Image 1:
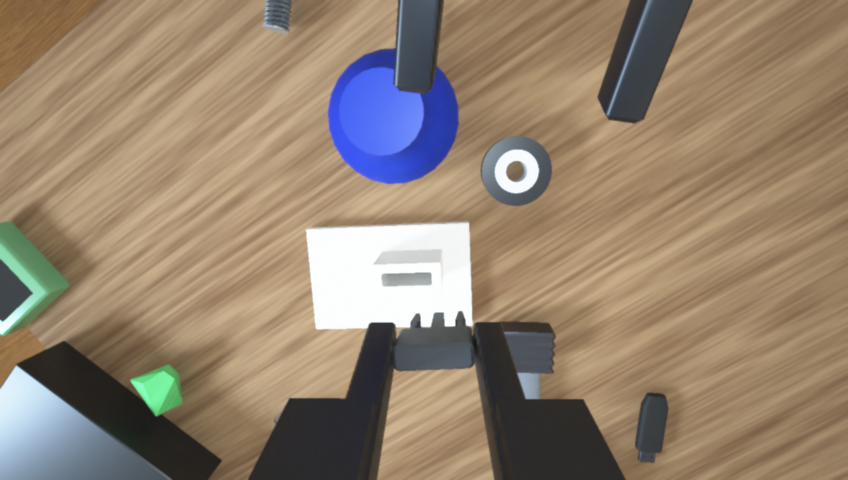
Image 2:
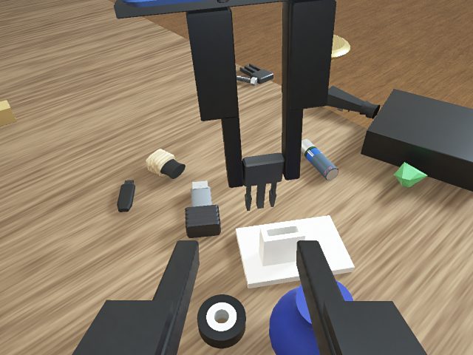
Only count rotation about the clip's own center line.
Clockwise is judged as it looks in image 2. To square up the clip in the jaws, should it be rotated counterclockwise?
no
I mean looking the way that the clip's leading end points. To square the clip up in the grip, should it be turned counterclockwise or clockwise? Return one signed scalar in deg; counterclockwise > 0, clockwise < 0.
-3.8
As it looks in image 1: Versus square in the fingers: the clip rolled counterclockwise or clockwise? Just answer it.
counterclockwise
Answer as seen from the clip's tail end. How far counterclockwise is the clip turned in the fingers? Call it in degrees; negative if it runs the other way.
+3.8
